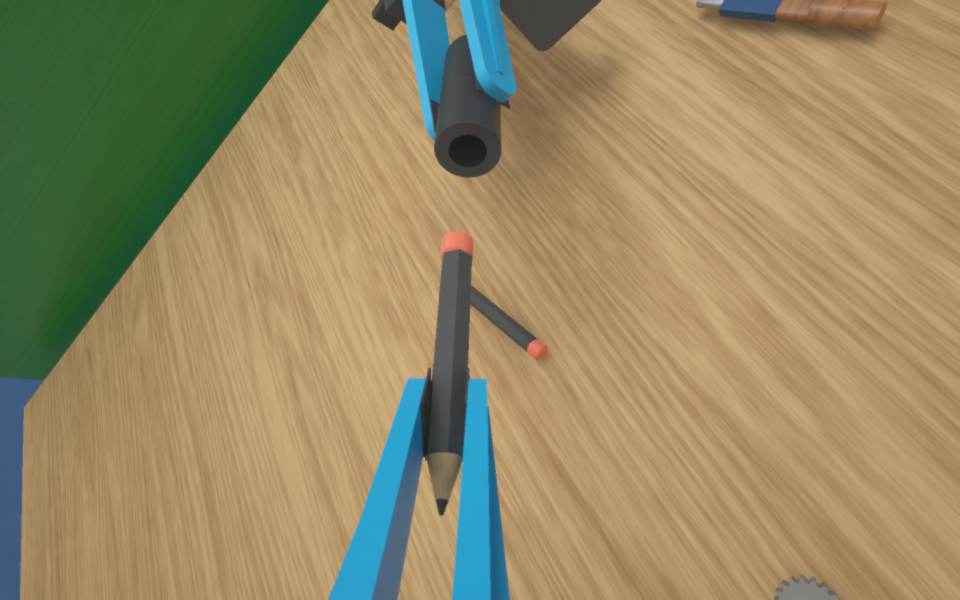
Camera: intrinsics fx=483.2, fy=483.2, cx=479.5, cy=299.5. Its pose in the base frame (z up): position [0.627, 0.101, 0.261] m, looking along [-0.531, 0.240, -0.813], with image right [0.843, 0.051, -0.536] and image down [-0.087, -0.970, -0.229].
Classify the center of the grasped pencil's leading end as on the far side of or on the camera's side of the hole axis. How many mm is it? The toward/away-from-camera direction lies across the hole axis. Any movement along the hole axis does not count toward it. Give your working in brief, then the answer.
Leading end at [458, 240], hole at [467, 151]
Gap along the axis ≈ 28.2 mm
Pushed straight in, it lands at [461, 184]
Its miss has a component of 32.9 px away from the camera
Scale that way ≈ 2.3 px/mm
Offset = 32.9 / 2.3 = 14.3 mm
So: 14.3 mm to the far side
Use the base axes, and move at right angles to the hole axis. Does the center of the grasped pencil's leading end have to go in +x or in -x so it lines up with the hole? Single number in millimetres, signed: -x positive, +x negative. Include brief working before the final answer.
Move right ≈ 1.5 mm, along [0.81, 0.01, -0.59]
Move away from the camera ≈ -14.3 mm, along [-0.54, -0.39, -0.75]
x: 1.5 × 0.81 + -14.3 × -0.54 = 8.9 mm
So: -8.9
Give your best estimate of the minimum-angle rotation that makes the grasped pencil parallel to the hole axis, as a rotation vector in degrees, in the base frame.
[0, 0, 0]
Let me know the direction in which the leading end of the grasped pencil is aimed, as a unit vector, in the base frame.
[-0.23, 0.92, -0.31]
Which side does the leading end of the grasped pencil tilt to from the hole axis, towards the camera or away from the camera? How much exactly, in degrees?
0°
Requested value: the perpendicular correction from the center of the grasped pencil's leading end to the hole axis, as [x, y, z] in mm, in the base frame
[8.9, 5.6, 9.8]
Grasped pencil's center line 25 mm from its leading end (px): [454, 300]
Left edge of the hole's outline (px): [448, 150]
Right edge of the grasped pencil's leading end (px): [470, 241]
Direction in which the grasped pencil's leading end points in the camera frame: [0.02, -0.80, 0.60]
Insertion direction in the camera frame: [0.02, -0.80, 0.60]
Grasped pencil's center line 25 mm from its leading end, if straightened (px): [454, 300]
